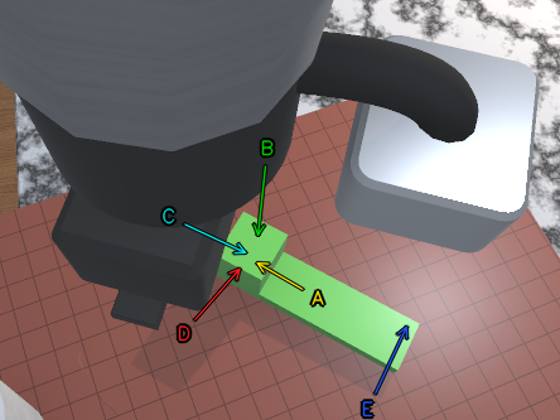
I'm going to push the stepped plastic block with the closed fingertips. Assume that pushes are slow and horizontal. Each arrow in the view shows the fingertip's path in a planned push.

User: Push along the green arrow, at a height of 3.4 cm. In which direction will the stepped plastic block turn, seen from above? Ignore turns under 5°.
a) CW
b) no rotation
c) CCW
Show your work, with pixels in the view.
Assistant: The push goes from [265, 165] to [258, 234].
In the view, it goes mostly down.
The center of mass is at [289, 281]. Projected to the push's height, it's at [293, 271].
The push's line passes left of the center of mass.
Pushing down, left of the center of mass, turns it counterclockwise.
Answer: c
